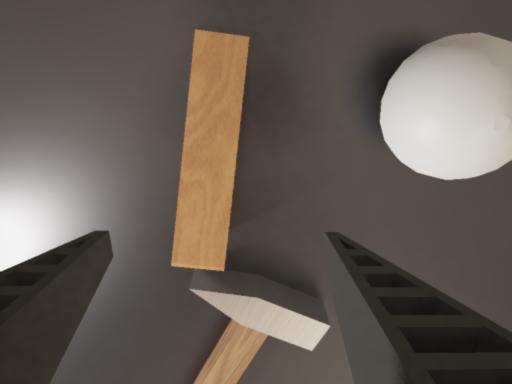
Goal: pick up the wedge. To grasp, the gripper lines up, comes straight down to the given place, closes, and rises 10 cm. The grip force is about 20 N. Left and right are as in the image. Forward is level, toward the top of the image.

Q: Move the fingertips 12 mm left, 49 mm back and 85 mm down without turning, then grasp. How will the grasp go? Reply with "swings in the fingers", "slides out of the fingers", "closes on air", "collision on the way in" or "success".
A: success

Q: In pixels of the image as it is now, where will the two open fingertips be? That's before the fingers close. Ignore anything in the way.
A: (156, 240) and (270, 241)

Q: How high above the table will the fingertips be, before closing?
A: 21 mm

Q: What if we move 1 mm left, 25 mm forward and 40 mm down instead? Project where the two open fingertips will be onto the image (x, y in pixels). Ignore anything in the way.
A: (137, 138) and (307, 140)

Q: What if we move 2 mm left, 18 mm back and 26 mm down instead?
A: (136, 248) and (303, 249)

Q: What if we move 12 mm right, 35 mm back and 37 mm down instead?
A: (179, 267) and (327, 267)

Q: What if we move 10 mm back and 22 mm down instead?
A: (136, 235) and (310, 236)

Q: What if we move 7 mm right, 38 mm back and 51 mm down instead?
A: (175, 254) and (311, 255)

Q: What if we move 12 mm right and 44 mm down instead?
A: (175, 191) and (330, 192)

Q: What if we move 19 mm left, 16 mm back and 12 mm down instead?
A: (78, 264) and (263, 265)

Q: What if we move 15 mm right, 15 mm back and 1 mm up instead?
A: (160, 281) and (362, 282)
